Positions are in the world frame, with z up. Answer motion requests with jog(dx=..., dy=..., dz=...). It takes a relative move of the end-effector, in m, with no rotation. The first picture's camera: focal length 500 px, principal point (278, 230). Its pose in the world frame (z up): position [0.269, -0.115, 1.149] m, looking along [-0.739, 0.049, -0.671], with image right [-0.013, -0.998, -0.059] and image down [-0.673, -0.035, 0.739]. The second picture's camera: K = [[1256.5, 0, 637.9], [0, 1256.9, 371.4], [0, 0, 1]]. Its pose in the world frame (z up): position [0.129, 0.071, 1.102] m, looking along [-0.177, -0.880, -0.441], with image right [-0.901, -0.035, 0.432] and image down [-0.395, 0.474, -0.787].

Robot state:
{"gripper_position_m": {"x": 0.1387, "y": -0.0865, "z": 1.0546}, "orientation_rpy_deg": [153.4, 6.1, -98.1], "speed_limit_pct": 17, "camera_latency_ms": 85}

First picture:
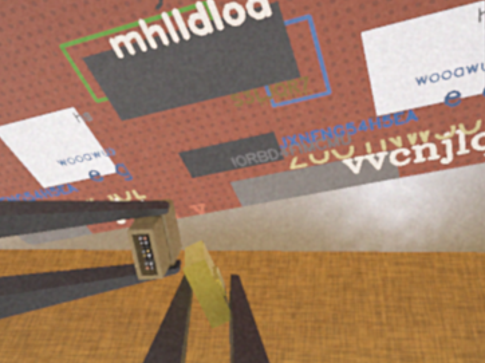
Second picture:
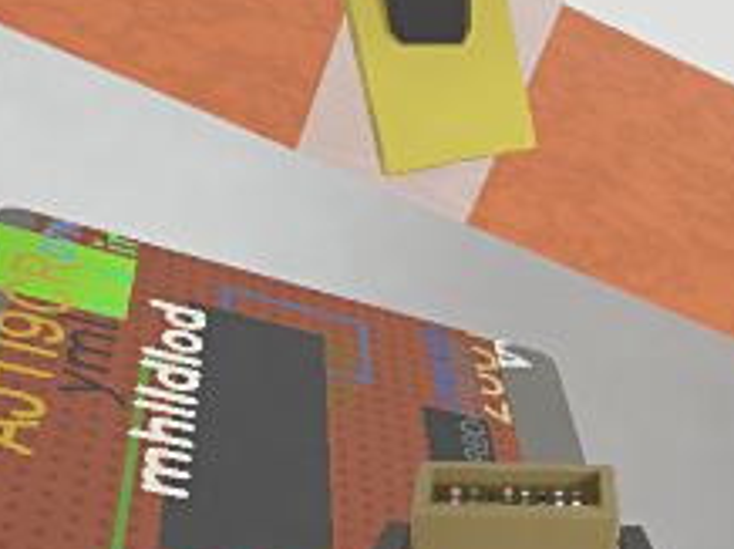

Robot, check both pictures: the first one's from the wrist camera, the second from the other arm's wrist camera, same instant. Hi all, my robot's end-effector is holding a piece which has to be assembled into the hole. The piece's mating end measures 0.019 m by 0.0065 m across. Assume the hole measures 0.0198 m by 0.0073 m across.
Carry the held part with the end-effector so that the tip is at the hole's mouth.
jog(dx=-0.0212, dy=0.0310, dz=-0.0216)
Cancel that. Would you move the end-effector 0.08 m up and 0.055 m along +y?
jog(dx=0.0000, dy=0.0550, dz=0.0800)
